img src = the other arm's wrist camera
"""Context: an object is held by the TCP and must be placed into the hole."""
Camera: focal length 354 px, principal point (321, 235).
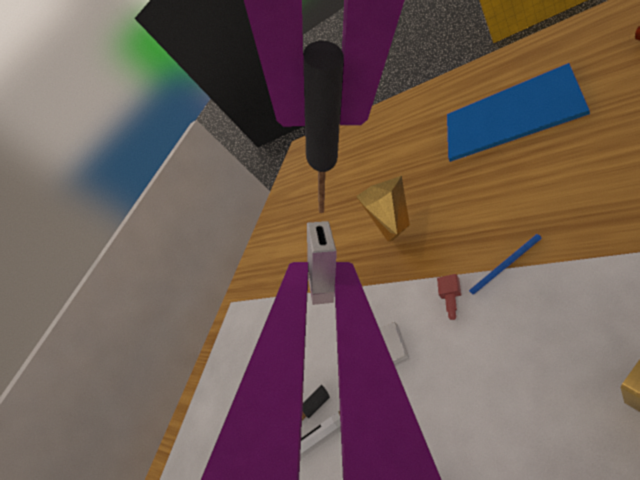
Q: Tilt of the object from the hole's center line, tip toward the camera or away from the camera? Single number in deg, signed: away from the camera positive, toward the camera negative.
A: 10

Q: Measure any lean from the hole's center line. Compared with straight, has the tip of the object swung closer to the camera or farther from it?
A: farther

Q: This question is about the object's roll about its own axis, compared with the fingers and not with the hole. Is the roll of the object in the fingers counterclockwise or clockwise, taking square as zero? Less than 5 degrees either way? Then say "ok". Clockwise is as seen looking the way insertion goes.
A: ok

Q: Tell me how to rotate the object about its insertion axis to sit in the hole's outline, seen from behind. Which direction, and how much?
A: Counterclockwise, 5 degrees

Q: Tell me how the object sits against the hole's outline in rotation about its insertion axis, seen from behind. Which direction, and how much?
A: Clockwise, 5 degrees

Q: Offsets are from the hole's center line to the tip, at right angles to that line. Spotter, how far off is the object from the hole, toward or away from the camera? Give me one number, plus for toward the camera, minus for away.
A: -1.8 mm

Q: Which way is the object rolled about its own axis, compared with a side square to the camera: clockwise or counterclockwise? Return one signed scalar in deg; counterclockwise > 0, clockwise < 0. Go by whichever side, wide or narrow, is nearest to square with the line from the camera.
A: 3
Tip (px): (321, 202)
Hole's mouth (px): (321, 235)
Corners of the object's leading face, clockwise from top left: (317, 193), (322, 193), (324, 212), (318, 213)
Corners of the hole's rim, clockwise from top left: (316, 226), (322, 226), (326, 244), (320, 245)
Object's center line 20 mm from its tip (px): (321, 144)
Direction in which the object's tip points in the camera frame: [-0.01, 0.66, 0.75]
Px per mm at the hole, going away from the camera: 2.0
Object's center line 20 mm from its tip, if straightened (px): (322, 138)
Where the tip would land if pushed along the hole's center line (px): (320, 231)
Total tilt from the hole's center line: 10 degrees
